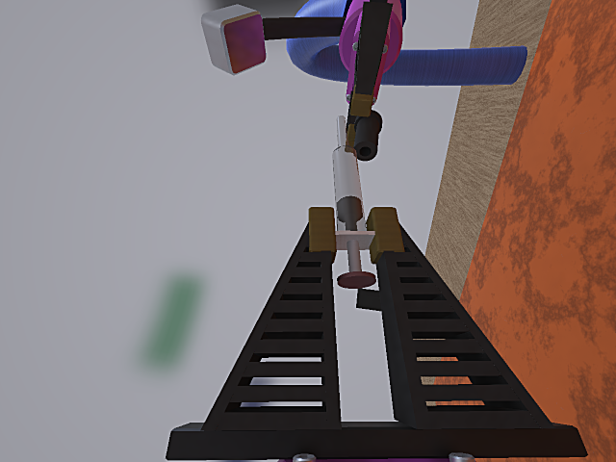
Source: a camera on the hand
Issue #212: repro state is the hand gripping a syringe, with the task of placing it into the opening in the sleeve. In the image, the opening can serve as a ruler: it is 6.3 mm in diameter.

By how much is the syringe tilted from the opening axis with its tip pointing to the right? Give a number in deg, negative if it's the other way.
-11
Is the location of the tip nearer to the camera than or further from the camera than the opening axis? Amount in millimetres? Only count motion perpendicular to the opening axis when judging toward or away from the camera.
18 mm nearer
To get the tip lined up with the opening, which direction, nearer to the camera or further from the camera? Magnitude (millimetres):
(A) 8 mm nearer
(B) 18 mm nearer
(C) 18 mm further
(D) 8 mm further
C
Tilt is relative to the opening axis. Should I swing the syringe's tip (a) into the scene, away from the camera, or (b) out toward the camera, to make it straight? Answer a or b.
a
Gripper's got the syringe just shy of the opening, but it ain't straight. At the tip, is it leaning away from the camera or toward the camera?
Toward
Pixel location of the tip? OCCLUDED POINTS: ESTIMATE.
(340, 119)
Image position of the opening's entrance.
(365, 151)
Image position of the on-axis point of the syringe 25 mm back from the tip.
(344, 156)
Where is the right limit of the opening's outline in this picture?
(371, 152)
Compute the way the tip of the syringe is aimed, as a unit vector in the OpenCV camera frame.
[0.00, -0.88, 0.48]
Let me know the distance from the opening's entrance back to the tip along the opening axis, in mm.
2
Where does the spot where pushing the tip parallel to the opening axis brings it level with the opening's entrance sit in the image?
(341, 117)
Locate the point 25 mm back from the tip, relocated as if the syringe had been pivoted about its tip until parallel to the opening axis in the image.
(333, 152)
